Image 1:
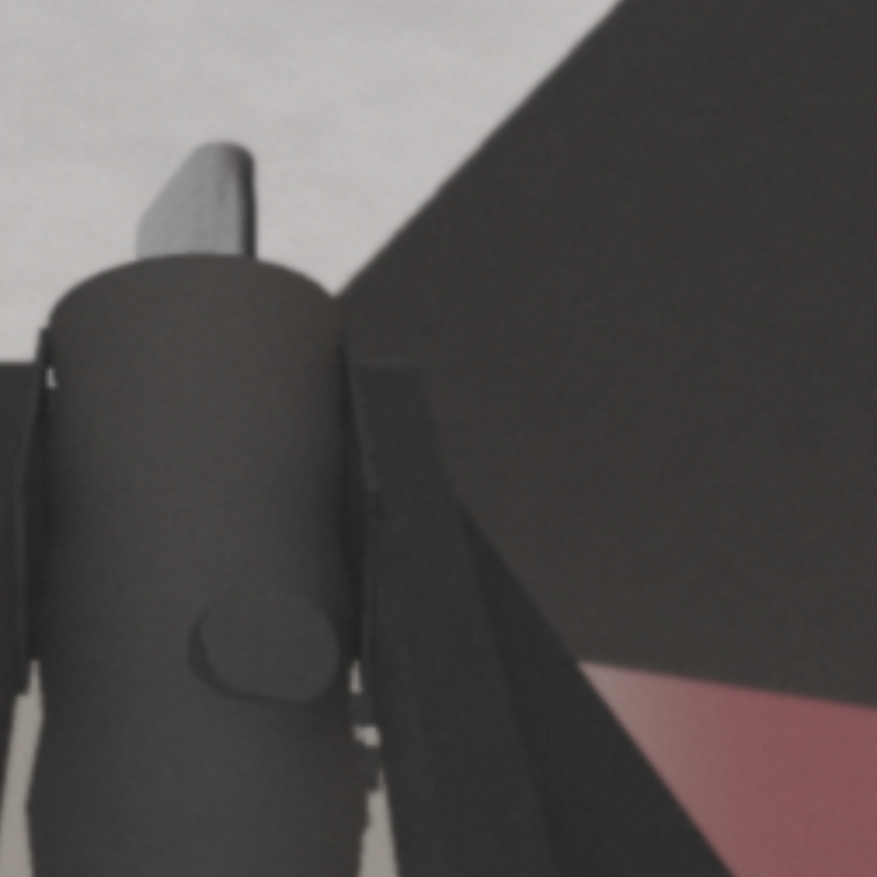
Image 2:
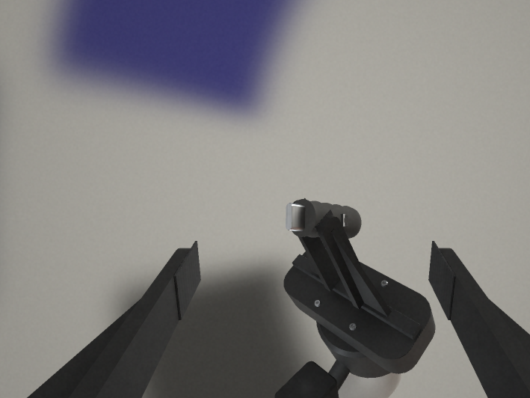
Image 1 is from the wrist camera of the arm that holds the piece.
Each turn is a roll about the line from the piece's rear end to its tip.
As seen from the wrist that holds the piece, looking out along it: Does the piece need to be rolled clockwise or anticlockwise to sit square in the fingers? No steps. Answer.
anticlockwise
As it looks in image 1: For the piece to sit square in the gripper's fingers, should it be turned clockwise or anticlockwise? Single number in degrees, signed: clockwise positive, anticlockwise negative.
-23
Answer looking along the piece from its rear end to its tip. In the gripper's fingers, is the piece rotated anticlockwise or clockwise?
clockwise
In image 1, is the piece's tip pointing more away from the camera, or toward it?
away
